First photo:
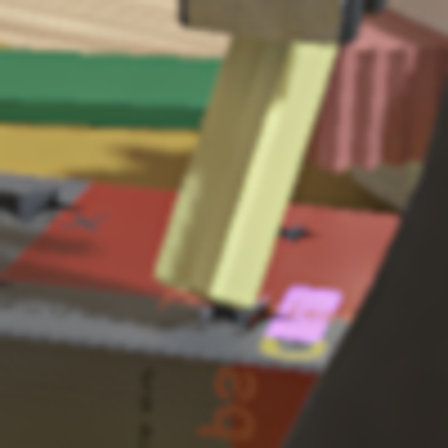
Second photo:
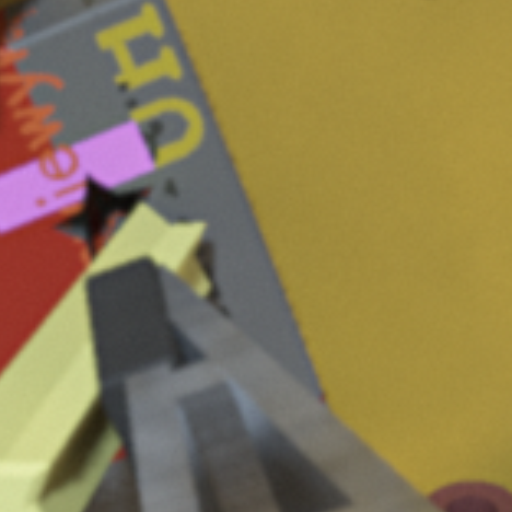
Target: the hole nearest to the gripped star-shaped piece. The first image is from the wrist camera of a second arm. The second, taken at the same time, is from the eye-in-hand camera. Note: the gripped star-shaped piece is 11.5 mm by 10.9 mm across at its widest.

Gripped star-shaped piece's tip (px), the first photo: (199, 294)
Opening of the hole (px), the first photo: (241, 312)
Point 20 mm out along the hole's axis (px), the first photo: (250, 140)
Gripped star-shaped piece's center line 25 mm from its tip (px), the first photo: (268, 79)
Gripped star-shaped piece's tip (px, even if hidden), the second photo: (164, 251)
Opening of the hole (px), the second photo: (110, 223)
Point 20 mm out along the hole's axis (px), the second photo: (126, 312)
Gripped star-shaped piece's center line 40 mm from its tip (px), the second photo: (47, 421)
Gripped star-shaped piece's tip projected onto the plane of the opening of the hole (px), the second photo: (161, 239)
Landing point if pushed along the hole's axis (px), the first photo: (198, 320)
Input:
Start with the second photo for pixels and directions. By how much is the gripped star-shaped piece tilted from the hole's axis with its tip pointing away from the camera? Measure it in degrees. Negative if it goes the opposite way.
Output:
10
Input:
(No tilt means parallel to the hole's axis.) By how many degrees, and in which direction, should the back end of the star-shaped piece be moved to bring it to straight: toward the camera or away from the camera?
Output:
10°, away from the camera
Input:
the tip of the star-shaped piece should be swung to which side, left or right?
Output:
left
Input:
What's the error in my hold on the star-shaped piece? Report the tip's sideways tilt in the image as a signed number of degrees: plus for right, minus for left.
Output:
19°
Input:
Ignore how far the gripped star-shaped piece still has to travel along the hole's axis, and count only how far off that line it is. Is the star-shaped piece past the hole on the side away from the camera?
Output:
Yes
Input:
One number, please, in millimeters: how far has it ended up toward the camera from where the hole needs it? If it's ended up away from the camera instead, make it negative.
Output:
-3.3 mm
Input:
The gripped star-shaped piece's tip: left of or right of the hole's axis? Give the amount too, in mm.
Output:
Right, 5.0 mm
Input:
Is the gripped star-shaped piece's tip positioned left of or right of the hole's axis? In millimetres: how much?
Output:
Right, 5.0 mm
